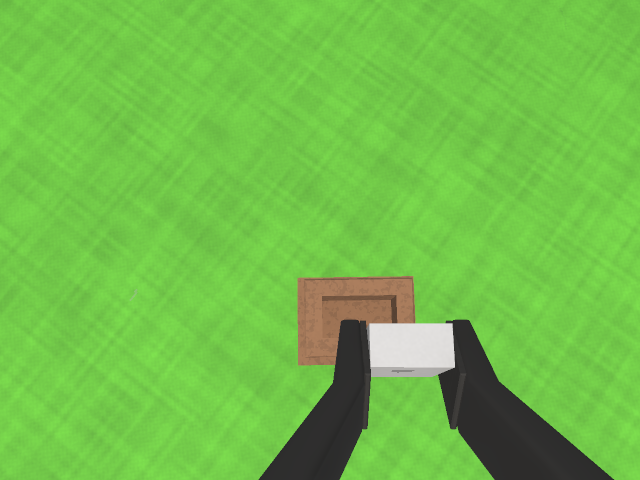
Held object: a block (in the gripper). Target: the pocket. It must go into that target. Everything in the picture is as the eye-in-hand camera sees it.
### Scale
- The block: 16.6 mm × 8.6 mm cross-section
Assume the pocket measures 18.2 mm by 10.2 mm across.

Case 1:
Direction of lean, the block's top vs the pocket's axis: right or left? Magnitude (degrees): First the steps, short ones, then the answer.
Leading end at [395, 358]
20 mm back along its center line: [408, 348]
If it were straight, that would be at [407, 357]
The difference has a component of 1.1 px right
At about 4.88 px/mm, that's 1.1 / 4.88 = 0.2 mm
Its top leans asin(0.2 / 20) = 1° that way, so its leading end points left
Final answer: 1° right
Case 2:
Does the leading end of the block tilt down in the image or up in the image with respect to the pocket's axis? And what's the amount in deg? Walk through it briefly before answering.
Leading end at [395, 358]
20 mm back along its center line: [408, 348]
If it were straight, that would be at [407, 357]
The difference has a component of 9.5 px up in the image
At about 4.96 px/mm, that's 9.5 / 4.96 = 1.9 mm
Its top leans asin(1.9 / 20) = 5° that way, so its leading end points down in the image
Final answer: 5° down
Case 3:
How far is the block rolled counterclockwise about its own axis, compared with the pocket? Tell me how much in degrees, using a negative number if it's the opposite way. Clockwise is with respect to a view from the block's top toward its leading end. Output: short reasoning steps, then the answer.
Across its leading end, its midline runs from [394, 340] to [395, 377]
Matched to the pocket, that would run from [394, 340] to [396, 377]
So it's rolled about 1° clockwise
Final answer: -1
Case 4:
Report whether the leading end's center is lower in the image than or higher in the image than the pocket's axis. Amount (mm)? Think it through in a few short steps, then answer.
Leading end at [395, 358], pocket at [359, 316]
Gap along the axis ≈ 2.1 mm
Pushed straight in, it lands at [394, 358]
Its miss has a component of 42.3 px down in the image
Scale that way ≈ 4.18 px/mm
Offset = 42.3 / 4.18 = 10.1 mm
Final answer: 10.1 mm lower
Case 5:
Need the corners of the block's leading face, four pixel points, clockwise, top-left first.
[359, 340], [429, 340], [431, 377], [360, 377]
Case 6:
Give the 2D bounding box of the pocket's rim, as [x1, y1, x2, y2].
[321, 295, 397, 338]
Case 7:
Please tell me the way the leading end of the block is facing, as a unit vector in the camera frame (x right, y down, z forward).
[-0.01, 0.29, 0.96]
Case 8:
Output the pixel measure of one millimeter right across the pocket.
4.1
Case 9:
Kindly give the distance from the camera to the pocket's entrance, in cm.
14.9 cm
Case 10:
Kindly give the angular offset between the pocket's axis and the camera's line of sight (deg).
6
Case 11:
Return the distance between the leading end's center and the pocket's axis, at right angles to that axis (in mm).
13.0
